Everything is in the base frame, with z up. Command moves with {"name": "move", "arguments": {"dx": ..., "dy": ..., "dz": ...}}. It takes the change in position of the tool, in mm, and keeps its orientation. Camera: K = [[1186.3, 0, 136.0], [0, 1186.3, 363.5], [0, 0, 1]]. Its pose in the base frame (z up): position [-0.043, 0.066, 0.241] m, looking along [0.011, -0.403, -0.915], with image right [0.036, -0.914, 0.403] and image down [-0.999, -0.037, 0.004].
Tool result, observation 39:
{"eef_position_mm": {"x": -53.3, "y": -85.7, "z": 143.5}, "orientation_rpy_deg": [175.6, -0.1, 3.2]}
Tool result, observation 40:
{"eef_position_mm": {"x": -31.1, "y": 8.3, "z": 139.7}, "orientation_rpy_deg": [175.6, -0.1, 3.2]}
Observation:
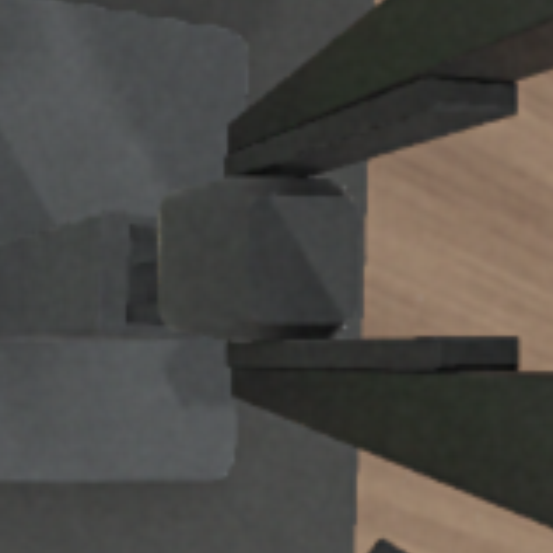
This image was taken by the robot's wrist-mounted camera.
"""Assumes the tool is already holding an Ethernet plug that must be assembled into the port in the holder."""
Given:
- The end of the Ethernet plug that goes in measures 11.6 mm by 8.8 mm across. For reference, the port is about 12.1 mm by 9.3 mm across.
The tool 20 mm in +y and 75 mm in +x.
{"name": "move", "arguments": {"dx": 75.0, "dy": 20.0, "dz": 0.0}}
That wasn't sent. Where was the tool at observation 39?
{"x": -53.3, "y": -85.7, "z": 143.5}
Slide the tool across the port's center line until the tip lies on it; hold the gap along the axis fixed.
{"name": "move", "arguments": {"dx": -1.6, "dy": 2.0, "dz": 0.0}}
